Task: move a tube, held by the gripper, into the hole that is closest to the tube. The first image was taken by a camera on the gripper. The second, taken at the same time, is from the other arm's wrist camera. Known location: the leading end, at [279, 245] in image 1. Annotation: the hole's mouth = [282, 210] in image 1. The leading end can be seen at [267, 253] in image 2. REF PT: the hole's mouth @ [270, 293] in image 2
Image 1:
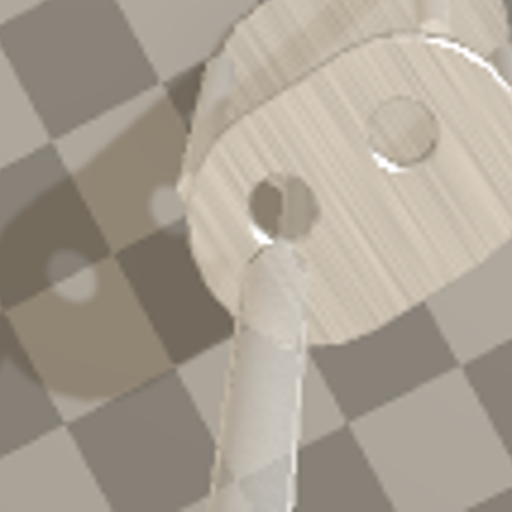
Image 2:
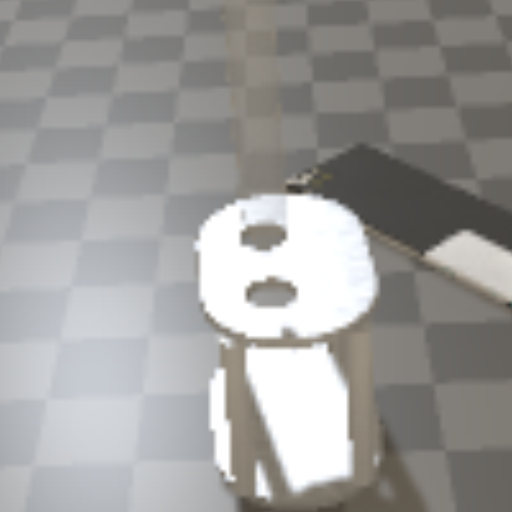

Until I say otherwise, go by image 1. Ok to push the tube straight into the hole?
Yes. It's lined up and straight, so push it straight in.
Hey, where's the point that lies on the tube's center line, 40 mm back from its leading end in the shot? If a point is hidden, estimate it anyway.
[256, 456]
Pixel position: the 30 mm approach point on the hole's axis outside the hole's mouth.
[268, 346]
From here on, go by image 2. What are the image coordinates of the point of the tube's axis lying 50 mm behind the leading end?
[248, 10]
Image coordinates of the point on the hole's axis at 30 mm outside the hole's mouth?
[260, 156]
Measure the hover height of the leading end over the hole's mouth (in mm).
8.9 mm
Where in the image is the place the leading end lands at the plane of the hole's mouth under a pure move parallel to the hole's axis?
[269, 292]
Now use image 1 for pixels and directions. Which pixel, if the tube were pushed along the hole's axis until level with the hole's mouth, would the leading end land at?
[283, 209]
